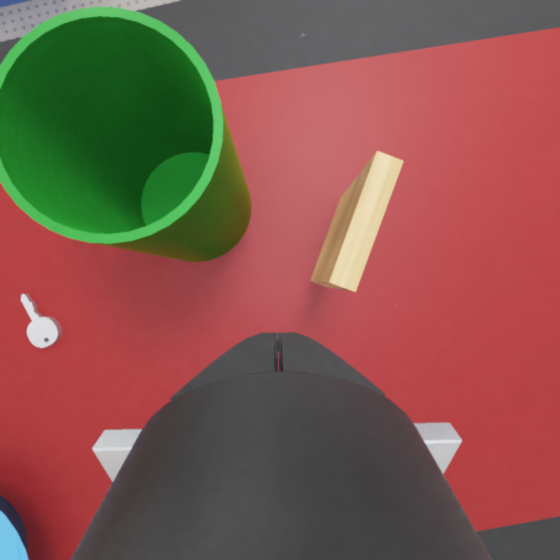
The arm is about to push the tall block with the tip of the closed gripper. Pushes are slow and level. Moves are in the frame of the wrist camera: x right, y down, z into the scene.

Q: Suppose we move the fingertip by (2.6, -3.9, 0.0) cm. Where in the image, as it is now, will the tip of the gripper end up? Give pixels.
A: (326, 273)

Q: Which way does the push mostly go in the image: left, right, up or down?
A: up

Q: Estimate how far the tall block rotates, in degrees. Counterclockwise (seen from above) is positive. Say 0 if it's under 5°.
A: 0

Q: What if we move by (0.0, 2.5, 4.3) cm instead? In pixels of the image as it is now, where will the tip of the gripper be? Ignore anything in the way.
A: (278, 361)

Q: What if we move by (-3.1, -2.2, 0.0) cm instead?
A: (220, 304)
